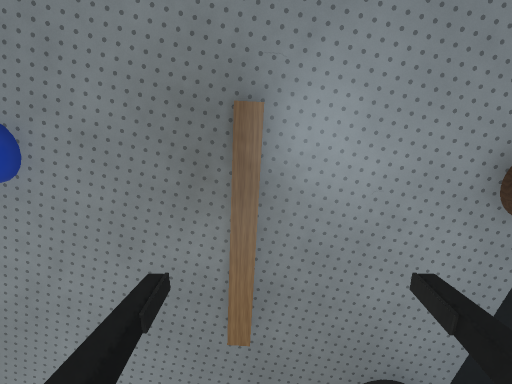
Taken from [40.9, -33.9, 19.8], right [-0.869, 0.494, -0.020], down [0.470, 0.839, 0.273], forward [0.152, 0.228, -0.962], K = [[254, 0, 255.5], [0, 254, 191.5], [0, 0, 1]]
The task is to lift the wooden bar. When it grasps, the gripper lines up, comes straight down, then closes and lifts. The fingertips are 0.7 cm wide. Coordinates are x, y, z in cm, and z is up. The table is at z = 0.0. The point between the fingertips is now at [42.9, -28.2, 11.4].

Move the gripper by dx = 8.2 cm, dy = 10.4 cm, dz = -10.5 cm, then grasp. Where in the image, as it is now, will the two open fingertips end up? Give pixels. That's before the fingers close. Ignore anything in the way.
[201, 334] and [299, 334]

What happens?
It's held firmly, and lifts cleanly.

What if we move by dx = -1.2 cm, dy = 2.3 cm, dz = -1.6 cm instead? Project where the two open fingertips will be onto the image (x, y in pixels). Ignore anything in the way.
[232, 285] and [434, 285]

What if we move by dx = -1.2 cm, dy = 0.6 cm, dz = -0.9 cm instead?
[208, 266] and [429, 265]

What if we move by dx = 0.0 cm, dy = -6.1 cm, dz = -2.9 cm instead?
[112, 134] and [321, 131]

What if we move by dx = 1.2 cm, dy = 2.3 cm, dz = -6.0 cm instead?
[207, 258] and [350, 258]

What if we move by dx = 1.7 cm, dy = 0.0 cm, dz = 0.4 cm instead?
[128, 306] and [372, 307]

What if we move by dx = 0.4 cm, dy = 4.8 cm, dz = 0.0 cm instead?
[224, 369] and [440, 371]

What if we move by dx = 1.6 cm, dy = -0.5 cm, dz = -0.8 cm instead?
[138, 276] and [356, 276]
